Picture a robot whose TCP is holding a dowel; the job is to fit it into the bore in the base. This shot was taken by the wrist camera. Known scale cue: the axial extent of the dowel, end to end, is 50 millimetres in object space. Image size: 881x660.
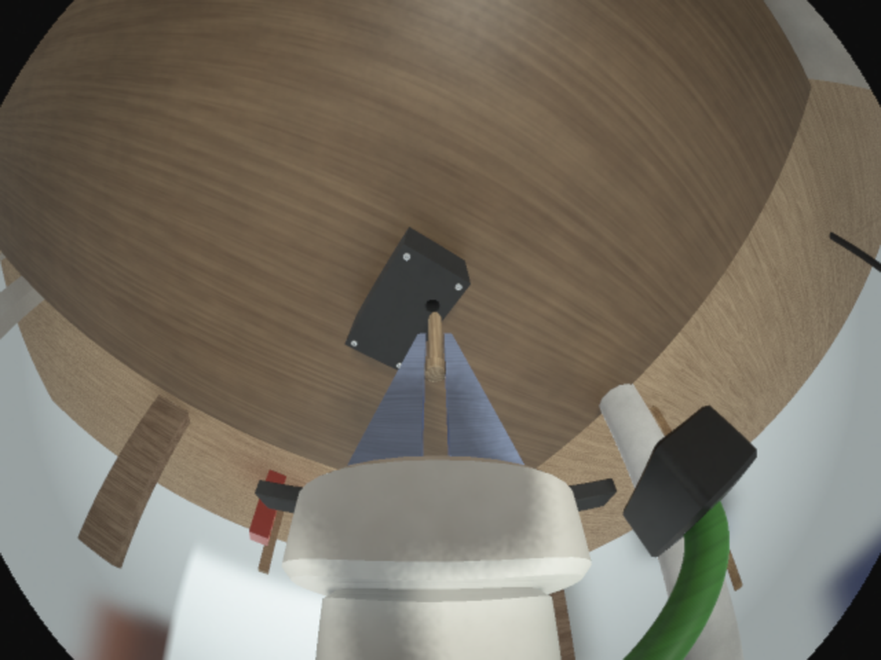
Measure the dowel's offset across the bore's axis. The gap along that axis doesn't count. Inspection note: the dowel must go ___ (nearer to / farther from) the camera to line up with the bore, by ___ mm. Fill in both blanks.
Farther from, 4.1 mm

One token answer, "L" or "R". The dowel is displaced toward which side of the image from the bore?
R

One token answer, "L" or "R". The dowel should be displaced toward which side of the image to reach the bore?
L
